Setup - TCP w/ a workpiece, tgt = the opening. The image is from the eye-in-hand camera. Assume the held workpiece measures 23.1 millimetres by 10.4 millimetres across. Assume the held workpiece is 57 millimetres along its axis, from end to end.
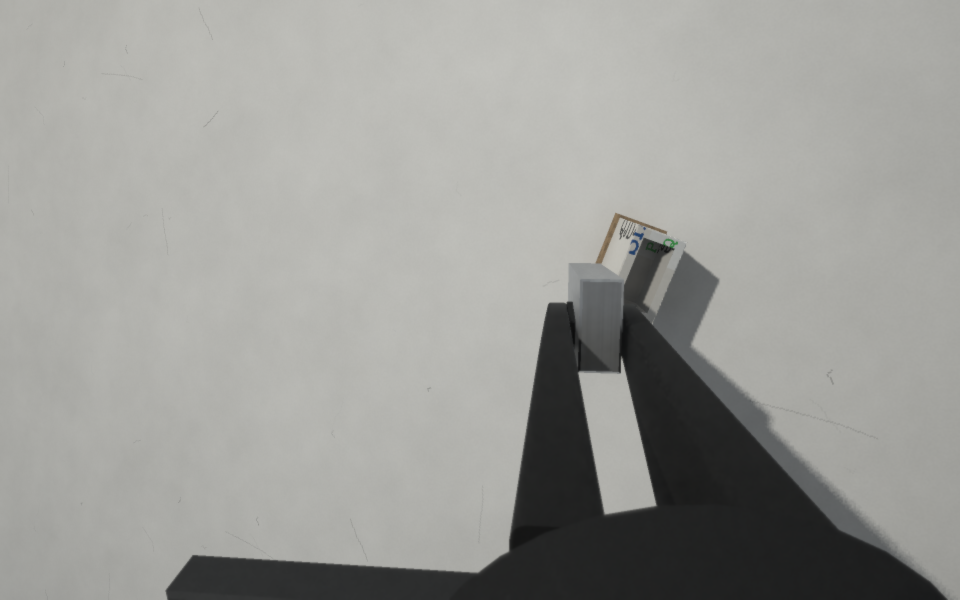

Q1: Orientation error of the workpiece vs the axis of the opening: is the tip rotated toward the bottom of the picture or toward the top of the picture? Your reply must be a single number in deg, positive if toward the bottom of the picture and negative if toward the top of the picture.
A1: +5
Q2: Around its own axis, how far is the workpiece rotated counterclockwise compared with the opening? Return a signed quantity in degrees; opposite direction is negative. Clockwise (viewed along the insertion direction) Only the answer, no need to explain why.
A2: +19
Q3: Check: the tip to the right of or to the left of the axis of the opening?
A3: left
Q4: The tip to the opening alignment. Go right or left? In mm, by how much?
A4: right, 21.6 mm
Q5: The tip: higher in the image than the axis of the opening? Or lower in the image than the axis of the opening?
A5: lower
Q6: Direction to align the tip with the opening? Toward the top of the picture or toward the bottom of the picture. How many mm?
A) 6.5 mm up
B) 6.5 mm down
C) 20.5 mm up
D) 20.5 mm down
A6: A
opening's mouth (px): (645, 276)
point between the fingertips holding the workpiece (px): (590, 315)
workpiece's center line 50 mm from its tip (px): (598, 322)
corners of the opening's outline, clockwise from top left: (643, 237), (674, 248), (647, 313), (616, 303)
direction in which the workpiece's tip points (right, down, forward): [0.09, -0.12, 0.99]
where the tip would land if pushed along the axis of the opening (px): (581, 294)
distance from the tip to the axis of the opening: 22.5 mm
